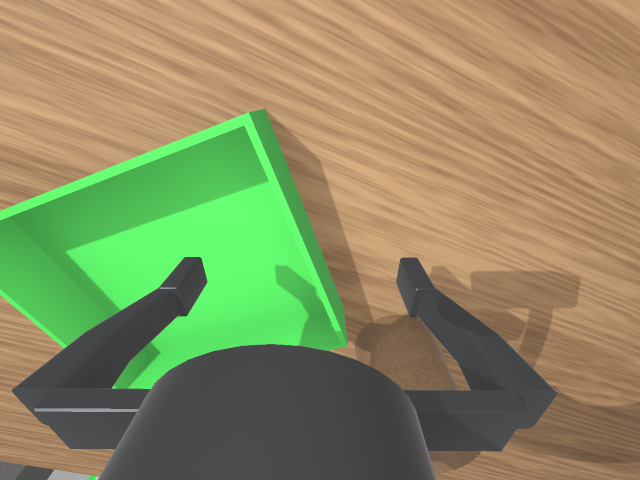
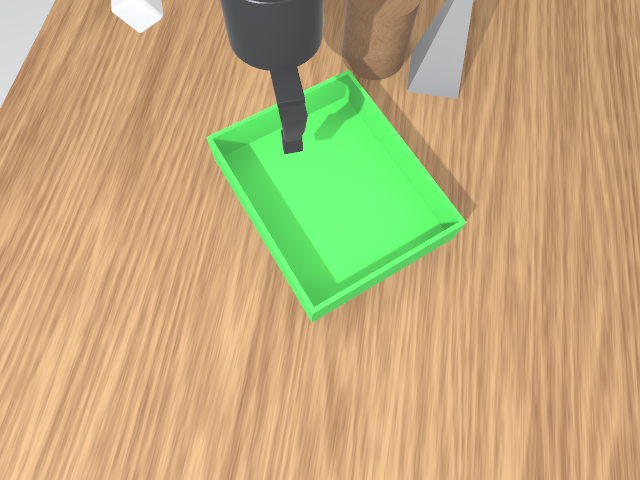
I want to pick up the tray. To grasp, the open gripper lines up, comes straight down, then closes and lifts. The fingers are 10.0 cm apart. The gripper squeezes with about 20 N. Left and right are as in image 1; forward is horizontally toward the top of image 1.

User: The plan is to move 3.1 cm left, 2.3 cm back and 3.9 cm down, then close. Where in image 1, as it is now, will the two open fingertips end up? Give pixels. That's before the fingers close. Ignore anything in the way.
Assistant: (189, 264) and (334, 265)

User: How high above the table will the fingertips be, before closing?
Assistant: 0.9 cm

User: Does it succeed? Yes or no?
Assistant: Yes

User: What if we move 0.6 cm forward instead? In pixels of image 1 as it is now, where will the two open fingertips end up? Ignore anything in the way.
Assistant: (202, 260) and (399, 261)

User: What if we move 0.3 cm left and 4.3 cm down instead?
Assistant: (225, 232) and (376, 232)

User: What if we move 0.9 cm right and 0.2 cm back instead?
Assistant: (223, 273) and (414, 273)

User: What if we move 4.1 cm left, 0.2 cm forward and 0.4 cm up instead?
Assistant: (120, 270) and (319, 271)
